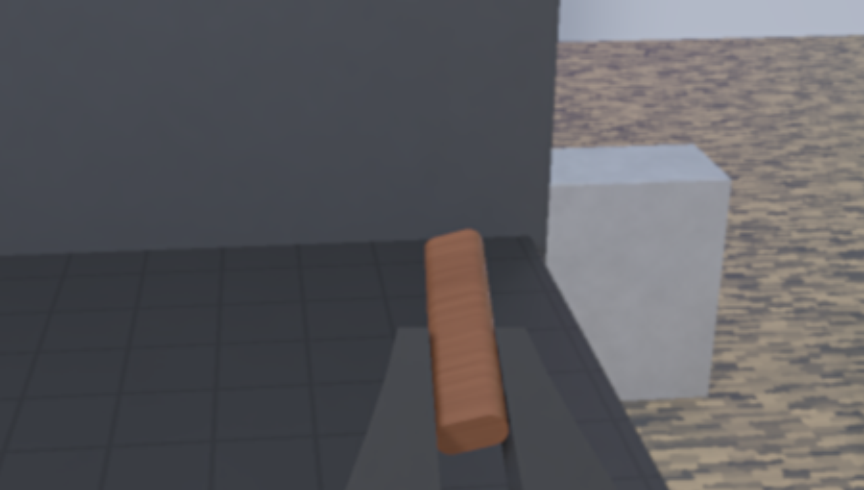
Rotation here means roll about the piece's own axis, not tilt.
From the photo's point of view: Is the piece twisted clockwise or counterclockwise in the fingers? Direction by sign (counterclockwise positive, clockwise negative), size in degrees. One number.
17
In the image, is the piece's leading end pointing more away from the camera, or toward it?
Away
